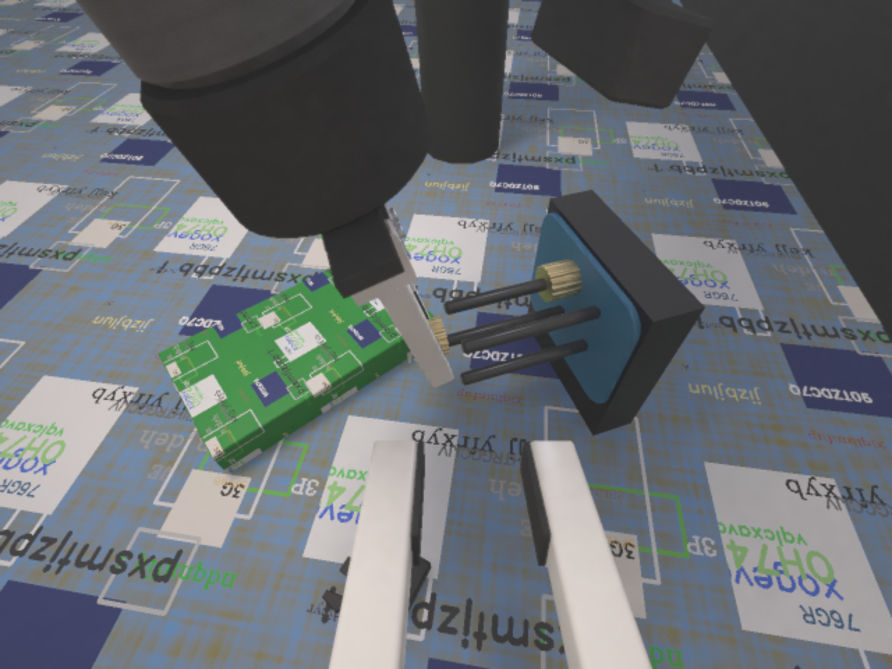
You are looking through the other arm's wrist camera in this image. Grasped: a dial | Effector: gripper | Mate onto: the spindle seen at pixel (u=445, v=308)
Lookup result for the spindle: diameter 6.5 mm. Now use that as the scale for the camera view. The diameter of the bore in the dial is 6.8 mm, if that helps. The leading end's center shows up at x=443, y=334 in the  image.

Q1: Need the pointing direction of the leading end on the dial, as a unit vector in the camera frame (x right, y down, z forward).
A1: [0.96, -0.25, 0.15]
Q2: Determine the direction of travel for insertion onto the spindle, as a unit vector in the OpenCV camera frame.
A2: [0.95, -0.25, 0.19]
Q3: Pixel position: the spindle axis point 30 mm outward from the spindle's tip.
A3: x=382, y=324
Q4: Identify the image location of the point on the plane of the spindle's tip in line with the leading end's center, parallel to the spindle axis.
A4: x=449, y=333
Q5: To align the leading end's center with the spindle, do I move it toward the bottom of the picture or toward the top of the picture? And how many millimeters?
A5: Up, 11.7 mm
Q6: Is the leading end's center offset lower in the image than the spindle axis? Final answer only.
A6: Yes
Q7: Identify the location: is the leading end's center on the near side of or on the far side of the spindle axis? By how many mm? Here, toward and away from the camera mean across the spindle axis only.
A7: Unclear from this view: probably between 7.0 mm to the near side and 6.0 mm to the far side. A closer look or another angle would help.
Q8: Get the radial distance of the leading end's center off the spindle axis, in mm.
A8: 12.3 mm
